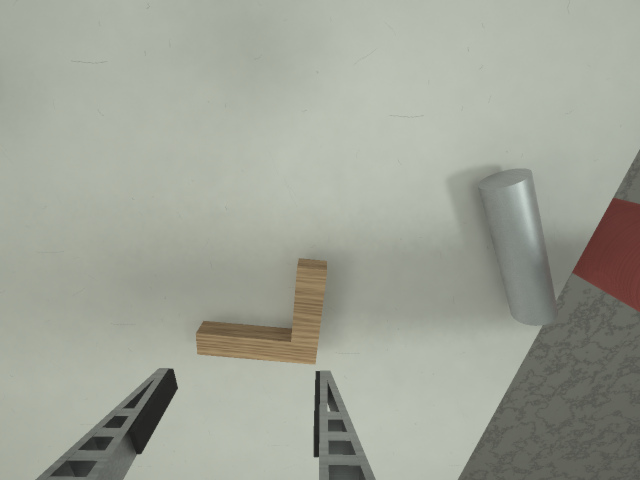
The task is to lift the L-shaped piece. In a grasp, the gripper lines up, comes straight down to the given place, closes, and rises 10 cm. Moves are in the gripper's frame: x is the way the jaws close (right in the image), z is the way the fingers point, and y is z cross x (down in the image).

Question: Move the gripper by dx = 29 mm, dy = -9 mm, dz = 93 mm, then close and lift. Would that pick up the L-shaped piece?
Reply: Yes

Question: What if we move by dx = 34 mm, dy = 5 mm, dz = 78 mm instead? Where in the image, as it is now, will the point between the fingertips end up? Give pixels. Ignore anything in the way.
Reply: (316, 301)

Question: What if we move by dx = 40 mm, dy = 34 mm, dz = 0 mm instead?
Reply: (324, 425)

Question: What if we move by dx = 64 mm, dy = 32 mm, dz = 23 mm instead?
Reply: (361, 388)
